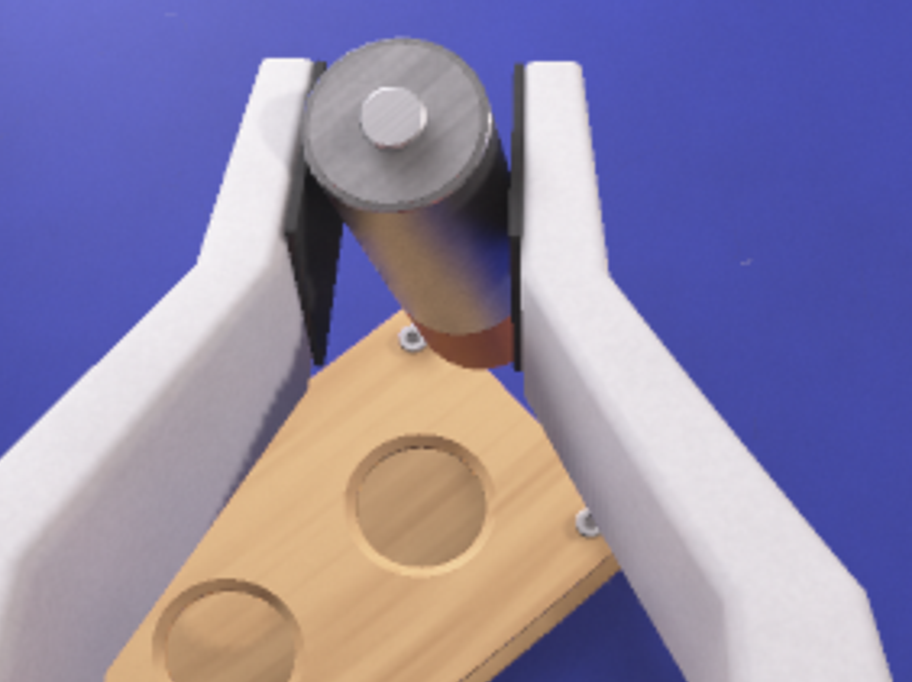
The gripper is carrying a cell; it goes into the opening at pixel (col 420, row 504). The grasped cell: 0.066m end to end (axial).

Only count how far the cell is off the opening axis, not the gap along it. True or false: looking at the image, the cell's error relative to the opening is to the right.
True
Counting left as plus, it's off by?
-15 mm
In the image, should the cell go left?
Yes
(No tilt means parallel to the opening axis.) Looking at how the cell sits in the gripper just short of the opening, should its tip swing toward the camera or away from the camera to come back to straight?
Its tip should swing 5° toward the camera.
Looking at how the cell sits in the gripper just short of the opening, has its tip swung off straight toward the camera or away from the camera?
Its tip has swung 5° away from the camera.
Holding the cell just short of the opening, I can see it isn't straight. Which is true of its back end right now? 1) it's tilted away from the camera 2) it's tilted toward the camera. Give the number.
2
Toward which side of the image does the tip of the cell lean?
Right
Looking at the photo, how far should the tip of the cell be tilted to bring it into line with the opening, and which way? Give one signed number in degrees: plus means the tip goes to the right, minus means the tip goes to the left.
-6°
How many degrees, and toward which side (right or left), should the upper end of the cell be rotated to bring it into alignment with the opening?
6° to the right
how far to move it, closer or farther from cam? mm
closer, 18 mm
